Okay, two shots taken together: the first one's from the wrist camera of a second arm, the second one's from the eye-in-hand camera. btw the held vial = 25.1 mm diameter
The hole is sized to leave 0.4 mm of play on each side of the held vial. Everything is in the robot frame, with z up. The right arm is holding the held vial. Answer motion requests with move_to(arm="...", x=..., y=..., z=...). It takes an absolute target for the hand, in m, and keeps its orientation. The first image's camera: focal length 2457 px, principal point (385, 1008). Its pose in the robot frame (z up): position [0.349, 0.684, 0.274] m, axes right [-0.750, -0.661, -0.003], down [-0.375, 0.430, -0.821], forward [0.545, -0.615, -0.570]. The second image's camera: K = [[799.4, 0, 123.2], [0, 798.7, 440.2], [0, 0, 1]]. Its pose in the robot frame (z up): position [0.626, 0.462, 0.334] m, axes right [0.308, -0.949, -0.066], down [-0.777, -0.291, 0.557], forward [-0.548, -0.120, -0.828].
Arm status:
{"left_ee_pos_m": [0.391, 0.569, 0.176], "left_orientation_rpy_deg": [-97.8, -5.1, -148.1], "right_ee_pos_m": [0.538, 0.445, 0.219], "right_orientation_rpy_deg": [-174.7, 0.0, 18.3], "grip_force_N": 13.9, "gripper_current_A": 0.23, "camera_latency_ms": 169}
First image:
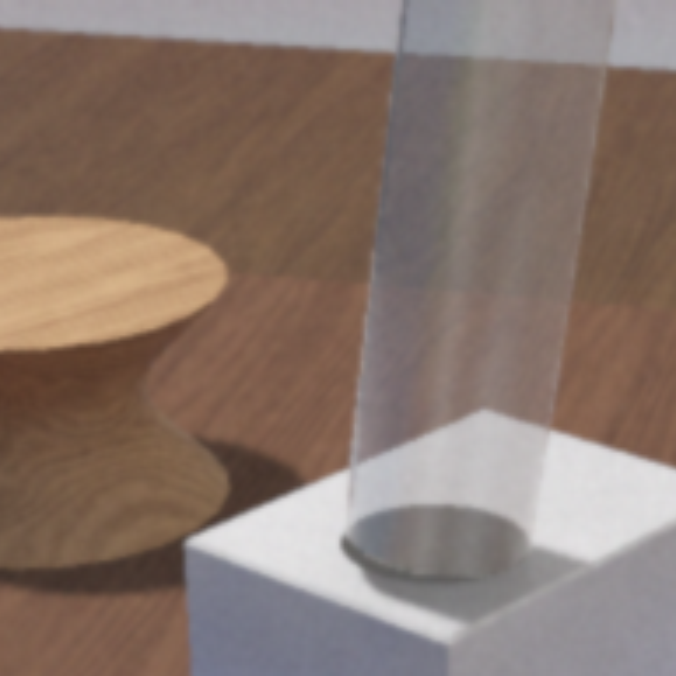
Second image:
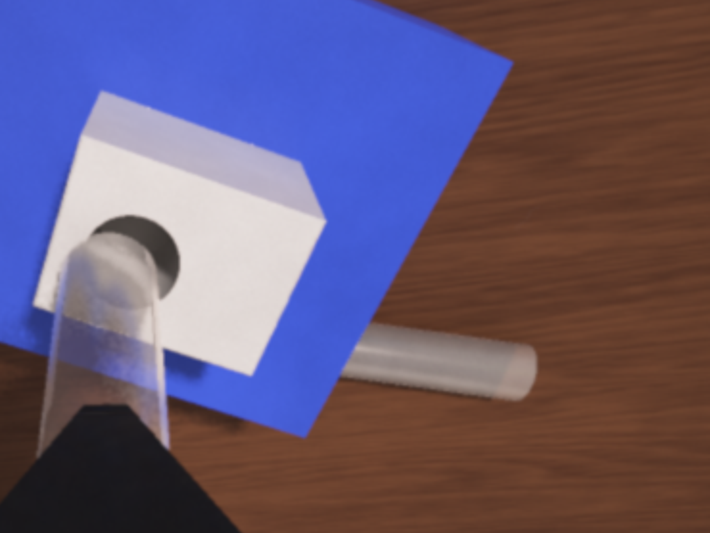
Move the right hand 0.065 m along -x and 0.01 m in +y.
move_to(arm="right", x=0.473, y=0.455, z=0.219)
